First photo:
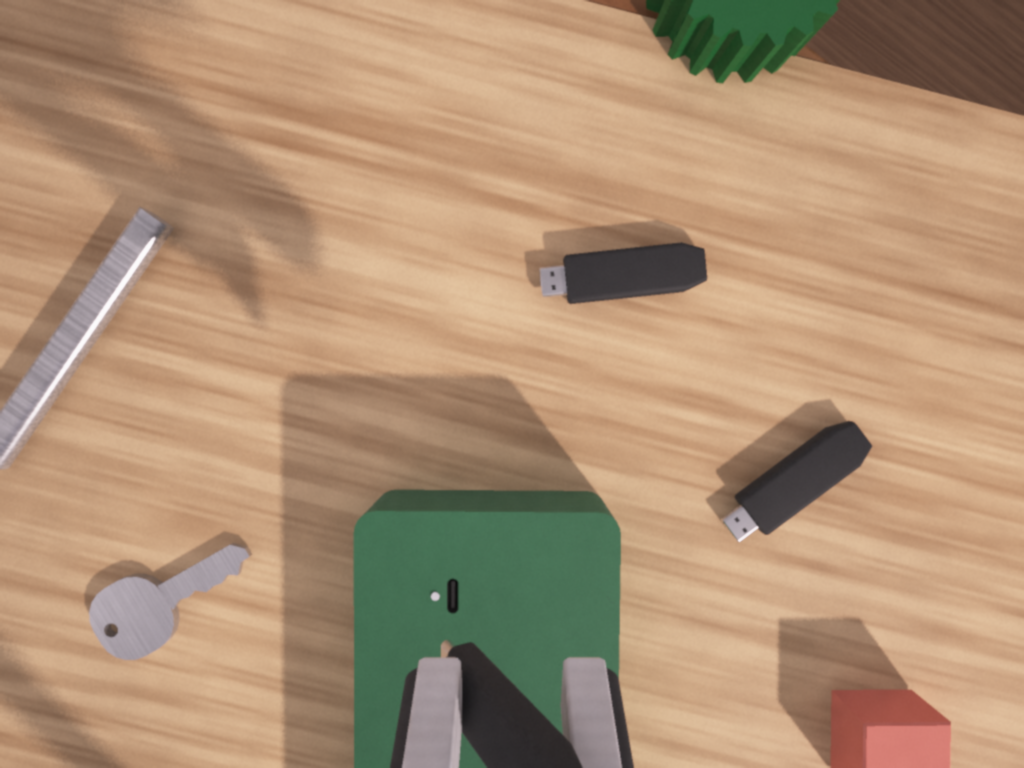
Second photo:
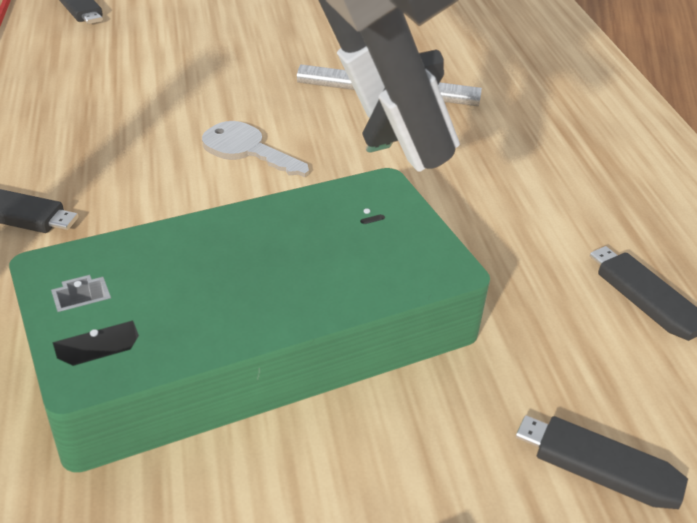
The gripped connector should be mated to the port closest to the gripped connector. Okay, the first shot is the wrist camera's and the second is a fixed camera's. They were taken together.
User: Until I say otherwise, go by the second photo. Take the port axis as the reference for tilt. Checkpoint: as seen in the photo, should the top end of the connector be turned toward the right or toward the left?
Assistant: left
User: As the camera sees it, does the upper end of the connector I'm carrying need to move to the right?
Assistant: No
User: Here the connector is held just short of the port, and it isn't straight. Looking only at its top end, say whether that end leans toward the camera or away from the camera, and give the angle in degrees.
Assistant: Toward the camera, 26°
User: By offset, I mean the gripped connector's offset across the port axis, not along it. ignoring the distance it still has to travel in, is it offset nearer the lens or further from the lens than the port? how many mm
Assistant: nearer the lens, 2 mm
